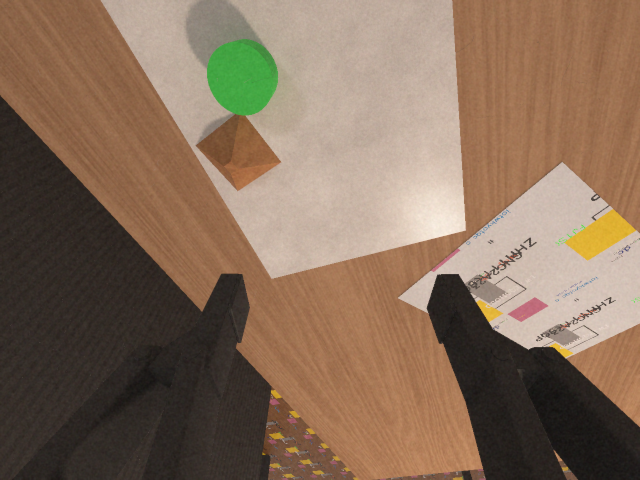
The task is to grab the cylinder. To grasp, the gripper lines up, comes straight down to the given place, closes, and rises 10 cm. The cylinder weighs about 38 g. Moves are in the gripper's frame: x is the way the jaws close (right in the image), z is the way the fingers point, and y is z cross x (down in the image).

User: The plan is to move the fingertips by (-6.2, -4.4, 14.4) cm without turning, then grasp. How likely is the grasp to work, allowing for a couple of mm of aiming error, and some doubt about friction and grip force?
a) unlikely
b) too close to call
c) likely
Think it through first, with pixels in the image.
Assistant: Open fingertips: (192, 101) and (300, 101)
Their height above the table: 1.8 cm
Way in: clear.
The fingers overlap it by 1.1 cm from their tips.
Width at the pads: 4.1 cm
Once gripped, the pads press on it about 10° from head-on.
Weight: about 38 g
Center of mass: (244, 77), 1.4 cm horizontally from the middle of where it's gripped
The pads can hold that.
Answer: c

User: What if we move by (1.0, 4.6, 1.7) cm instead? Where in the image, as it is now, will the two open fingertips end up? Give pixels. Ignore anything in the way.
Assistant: (283, 326) and (423, 327)
